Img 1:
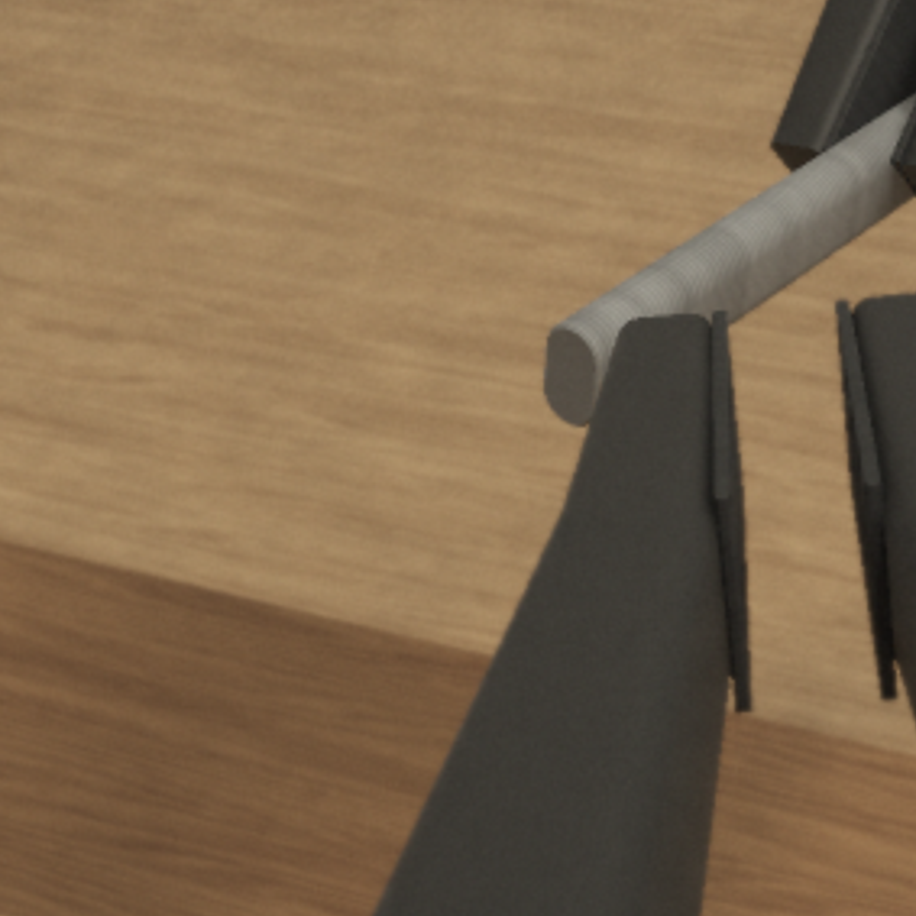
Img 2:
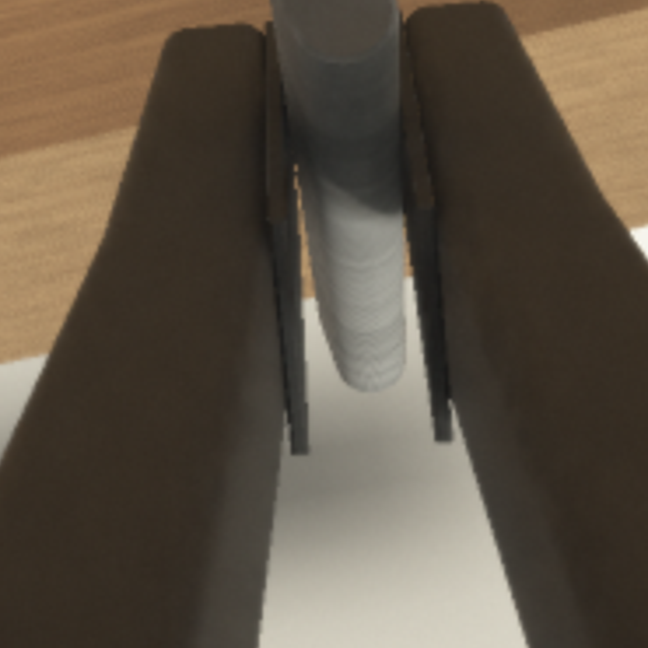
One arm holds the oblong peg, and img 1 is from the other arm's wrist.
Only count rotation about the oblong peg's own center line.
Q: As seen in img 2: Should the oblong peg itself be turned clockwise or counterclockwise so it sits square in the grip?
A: Clockwise
